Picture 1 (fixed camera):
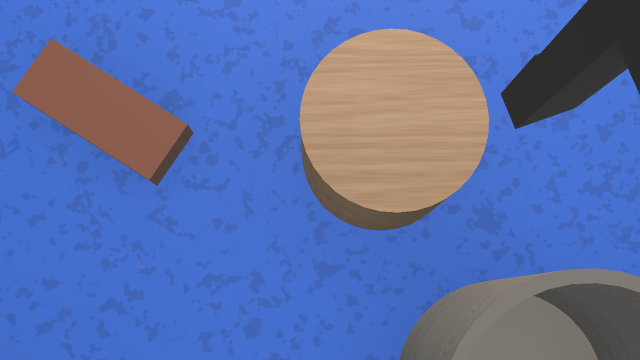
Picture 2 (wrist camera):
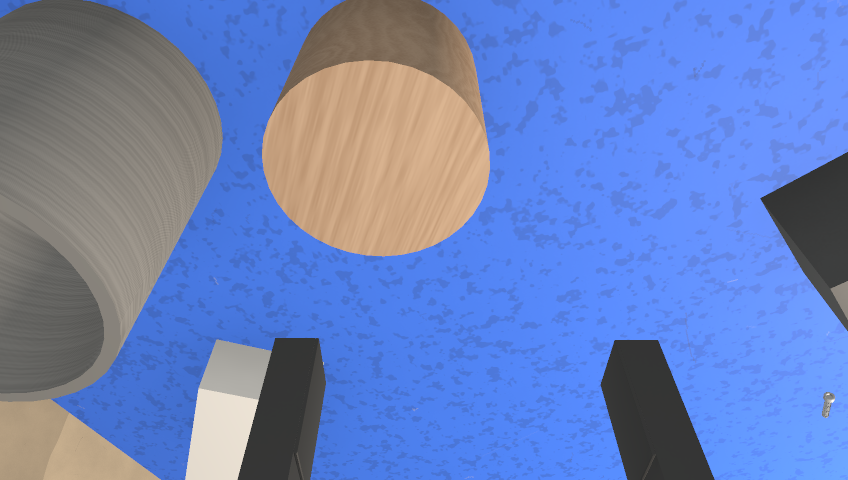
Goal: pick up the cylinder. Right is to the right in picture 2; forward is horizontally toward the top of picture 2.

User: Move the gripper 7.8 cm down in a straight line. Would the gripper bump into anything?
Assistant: Yes
